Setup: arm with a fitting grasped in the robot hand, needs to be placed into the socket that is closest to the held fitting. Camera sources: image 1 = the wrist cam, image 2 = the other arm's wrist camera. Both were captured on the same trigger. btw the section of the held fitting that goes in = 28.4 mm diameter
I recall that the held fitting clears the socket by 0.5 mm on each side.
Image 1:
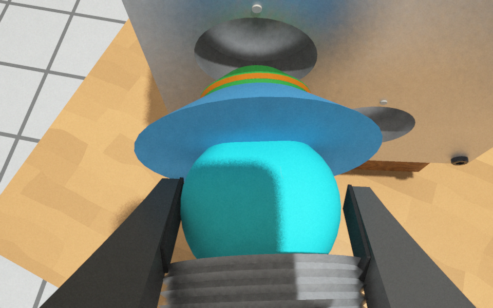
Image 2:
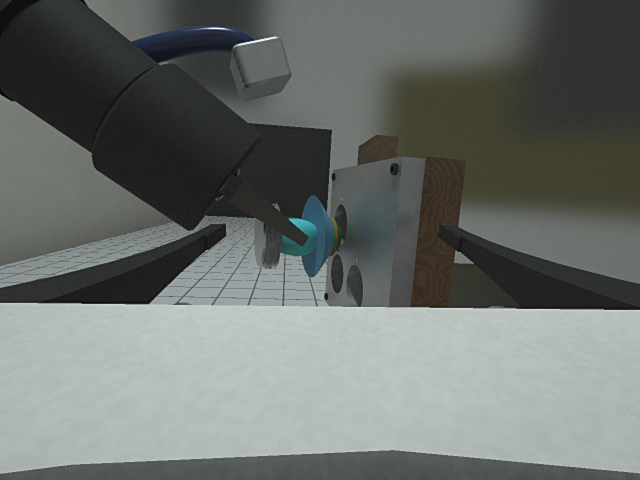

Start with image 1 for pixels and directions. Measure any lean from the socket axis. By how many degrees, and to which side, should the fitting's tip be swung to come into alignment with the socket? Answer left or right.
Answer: 4 degrees, right
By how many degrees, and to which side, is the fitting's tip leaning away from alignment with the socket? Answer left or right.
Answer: 4 degrees, left
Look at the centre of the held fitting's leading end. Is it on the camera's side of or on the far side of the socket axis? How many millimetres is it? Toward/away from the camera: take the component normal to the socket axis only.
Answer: far side, 9.0 mm
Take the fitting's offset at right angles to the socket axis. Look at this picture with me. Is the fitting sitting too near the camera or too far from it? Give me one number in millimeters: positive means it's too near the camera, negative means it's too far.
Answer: -9.0 mm
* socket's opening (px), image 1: (255, 58)
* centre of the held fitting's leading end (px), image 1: (254, 83)
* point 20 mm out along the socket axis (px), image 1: (252, 134)
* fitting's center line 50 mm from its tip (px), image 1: (263, 285)
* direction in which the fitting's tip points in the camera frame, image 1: [-0.03, -0.93, 0.36]
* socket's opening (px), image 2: (340, 224)
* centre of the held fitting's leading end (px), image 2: (337, 236)
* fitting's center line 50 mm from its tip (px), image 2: (269, 235)
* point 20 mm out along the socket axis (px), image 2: (313, 223)
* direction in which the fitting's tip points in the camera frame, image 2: [0.94, 0.02, 0.33]
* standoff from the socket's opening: 1.6 mm
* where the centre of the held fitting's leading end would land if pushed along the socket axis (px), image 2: (339, 237)
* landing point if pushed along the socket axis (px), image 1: (254, 78)
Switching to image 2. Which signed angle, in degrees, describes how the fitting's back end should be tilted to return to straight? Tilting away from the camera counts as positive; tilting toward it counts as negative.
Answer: +4°
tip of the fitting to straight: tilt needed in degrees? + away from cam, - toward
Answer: -4°
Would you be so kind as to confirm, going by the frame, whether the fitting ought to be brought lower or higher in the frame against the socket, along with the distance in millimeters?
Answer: Higher, 9.0 mm
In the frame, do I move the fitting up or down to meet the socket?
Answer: up
